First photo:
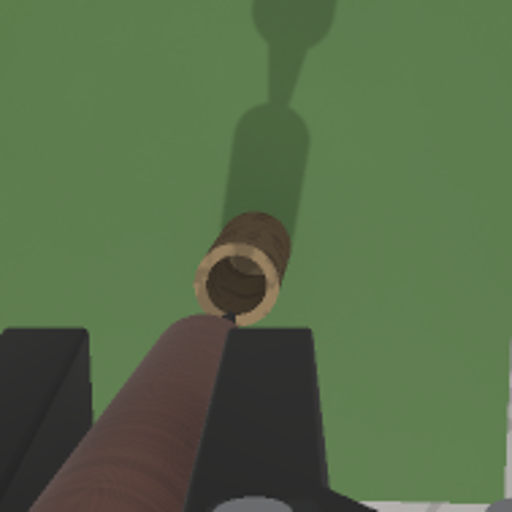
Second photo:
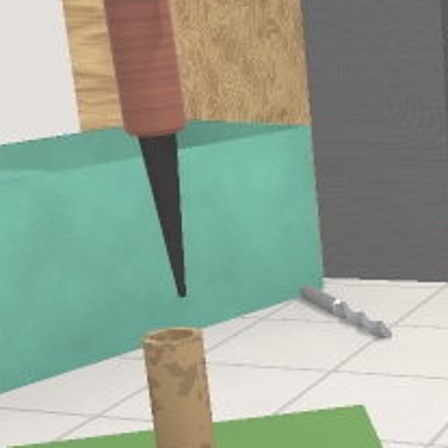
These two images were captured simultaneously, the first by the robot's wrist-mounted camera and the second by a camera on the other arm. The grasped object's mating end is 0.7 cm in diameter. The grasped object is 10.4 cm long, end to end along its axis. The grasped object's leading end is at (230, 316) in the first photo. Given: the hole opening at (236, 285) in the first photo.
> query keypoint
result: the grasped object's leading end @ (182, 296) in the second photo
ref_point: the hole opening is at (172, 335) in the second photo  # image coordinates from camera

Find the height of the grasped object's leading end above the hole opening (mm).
7
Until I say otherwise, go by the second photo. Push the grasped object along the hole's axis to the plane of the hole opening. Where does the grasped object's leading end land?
(187, 333)
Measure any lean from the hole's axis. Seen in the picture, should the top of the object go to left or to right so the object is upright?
right
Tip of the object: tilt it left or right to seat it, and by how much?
Left by 1.9°
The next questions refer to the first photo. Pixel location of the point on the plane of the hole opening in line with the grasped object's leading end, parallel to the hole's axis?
(235, 305)
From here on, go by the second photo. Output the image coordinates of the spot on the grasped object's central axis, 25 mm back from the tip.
(161, 165)
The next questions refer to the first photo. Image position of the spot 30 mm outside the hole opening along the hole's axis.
(213, 331)
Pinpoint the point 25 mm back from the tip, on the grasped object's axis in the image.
(210, 353)
